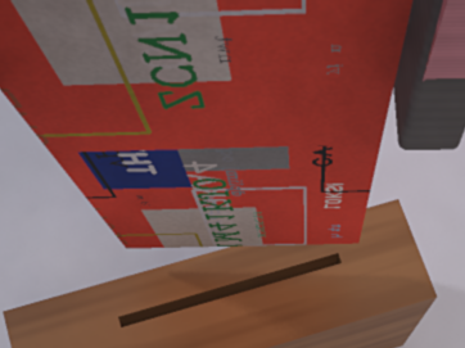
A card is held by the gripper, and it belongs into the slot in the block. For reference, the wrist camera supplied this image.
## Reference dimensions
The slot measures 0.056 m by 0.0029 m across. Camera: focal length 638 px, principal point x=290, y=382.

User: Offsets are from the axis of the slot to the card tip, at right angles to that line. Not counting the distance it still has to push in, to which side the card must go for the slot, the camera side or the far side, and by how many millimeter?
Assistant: To the camera side, 7.0 mm.

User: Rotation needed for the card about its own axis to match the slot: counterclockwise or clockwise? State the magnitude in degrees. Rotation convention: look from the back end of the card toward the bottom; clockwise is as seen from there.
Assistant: 17.2 deg counterclockwise

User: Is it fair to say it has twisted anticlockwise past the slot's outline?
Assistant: No

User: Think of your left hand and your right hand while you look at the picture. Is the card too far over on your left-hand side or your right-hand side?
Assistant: It's too far over on the right-hand side.

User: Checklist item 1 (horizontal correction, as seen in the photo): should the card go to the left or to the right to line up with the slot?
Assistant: Left

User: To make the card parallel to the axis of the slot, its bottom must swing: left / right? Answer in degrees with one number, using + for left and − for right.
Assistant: 3.8

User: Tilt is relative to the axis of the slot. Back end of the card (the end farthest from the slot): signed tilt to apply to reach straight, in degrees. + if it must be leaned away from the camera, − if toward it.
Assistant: 4.5°

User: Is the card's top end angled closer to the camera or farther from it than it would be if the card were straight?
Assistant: It's angled closer to the camera.

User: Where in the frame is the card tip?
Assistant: x=242, y=244

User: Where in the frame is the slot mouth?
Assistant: x=231, y=289

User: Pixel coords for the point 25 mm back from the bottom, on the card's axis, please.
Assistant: x=229, y=198

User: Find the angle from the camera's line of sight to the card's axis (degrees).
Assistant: 21.3

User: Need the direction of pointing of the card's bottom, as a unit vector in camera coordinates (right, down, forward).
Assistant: [0.03, 0.15, 0.99]

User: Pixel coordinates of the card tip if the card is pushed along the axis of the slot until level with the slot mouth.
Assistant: x=243, y=261

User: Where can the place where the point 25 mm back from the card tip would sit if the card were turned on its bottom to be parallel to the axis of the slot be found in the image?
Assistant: x=236, y=187
